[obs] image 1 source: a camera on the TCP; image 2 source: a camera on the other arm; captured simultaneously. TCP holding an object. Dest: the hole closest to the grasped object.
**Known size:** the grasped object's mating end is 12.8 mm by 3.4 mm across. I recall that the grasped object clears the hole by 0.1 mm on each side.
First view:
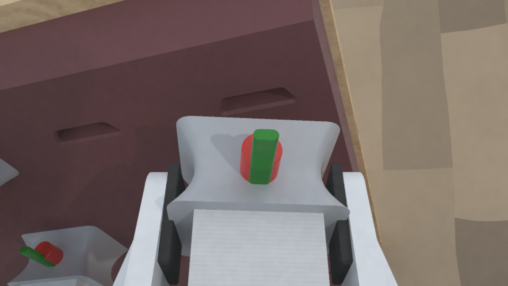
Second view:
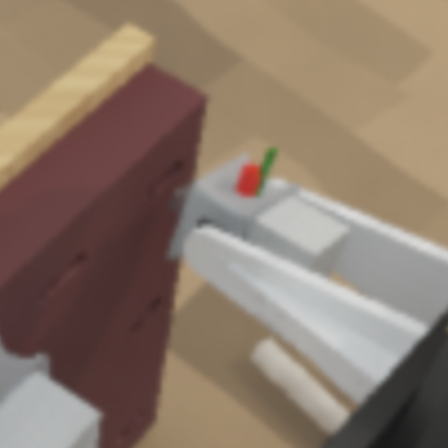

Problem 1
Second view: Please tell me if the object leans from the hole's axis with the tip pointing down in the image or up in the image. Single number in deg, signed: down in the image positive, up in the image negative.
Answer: 0
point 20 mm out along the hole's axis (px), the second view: (244, 227)
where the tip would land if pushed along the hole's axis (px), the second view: (164, 179)
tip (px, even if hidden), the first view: (255, 125)
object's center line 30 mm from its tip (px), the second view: (307, 263)
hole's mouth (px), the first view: (255, 101)
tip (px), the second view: (184, 191)

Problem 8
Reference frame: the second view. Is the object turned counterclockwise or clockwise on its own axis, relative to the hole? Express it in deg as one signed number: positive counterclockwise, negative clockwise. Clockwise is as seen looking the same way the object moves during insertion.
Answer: -21

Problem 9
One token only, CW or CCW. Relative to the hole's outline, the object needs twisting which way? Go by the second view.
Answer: CCW
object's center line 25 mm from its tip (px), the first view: (255, 274)
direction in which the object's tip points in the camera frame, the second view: [-0.81, -0.49, 0.32]
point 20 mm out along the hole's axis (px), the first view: (254, 207)
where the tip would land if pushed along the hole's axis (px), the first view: (255, 101)
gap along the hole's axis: 5 mm
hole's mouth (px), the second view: (164, 180)

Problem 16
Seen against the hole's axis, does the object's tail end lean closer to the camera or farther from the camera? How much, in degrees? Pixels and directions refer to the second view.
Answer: 0 degrees
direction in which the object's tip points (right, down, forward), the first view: [0.00, -0.83, 0.55]
